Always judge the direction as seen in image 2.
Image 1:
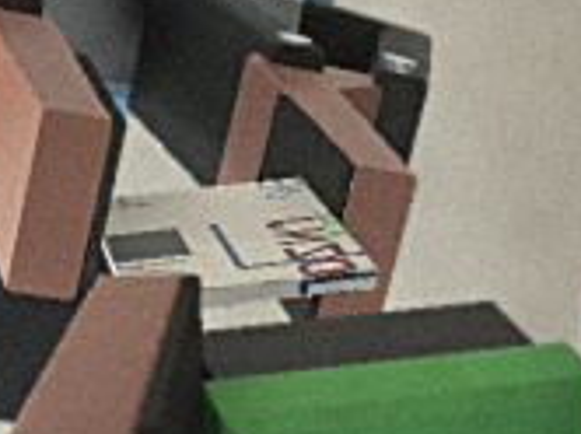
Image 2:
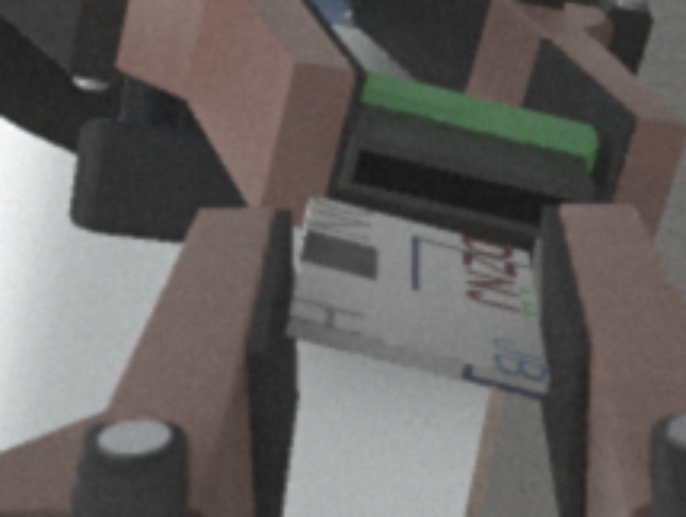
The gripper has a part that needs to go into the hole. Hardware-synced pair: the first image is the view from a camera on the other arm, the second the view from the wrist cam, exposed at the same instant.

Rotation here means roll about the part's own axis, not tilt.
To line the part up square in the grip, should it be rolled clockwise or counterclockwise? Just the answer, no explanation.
counterclockwise

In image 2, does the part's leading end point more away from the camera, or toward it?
away
